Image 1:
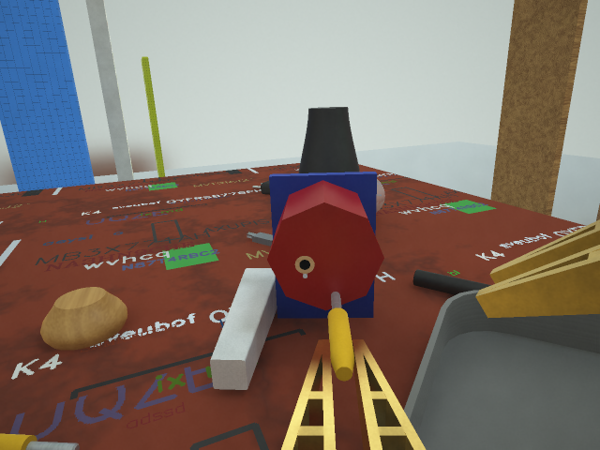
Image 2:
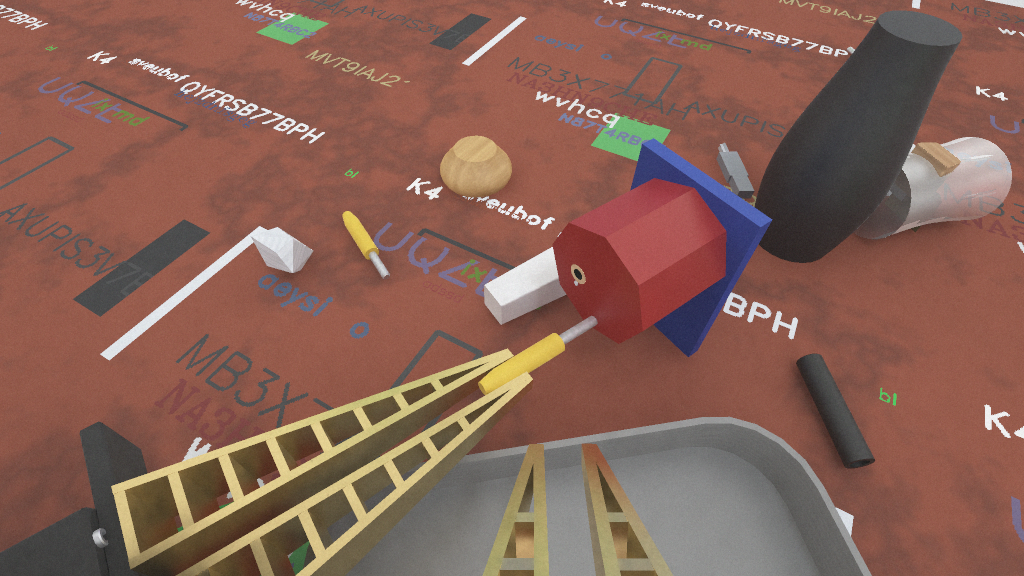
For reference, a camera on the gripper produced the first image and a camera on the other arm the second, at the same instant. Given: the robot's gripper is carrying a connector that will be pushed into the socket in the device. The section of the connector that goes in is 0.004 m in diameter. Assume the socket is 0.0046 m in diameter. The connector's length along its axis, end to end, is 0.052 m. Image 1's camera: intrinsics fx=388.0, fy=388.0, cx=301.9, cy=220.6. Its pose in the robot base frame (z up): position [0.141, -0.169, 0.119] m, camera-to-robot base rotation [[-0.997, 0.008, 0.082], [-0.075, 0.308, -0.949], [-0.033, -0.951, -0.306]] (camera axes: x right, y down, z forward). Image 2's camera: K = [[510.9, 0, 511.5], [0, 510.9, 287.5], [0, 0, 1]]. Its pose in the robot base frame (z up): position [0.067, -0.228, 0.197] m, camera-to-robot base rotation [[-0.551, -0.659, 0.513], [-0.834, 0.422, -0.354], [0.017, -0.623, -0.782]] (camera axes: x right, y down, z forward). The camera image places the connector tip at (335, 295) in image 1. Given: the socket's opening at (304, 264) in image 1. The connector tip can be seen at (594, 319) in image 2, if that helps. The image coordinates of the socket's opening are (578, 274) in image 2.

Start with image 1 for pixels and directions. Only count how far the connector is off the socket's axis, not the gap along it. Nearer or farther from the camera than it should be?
farther
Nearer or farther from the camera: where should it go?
nearer
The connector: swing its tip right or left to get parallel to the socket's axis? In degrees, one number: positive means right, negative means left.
0
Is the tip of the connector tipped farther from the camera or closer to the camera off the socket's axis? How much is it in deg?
Farther, 2 degrees
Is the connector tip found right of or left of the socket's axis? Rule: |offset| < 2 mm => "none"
Right
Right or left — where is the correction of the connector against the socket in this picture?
Left
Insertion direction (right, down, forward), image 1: [0.04, -0.31, 0.95]
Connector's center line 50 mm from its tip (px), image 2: (486, 386)
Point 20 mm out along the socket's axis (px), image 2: (535, 298)
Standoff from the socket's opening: 0.2 mm
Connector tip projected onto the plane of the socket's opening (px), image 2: (595, 319)
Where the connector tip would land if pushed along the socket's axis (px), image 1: (335, 295)
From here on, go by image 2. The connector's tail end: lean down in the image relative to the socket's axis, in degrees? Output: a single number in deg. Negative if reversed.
-1
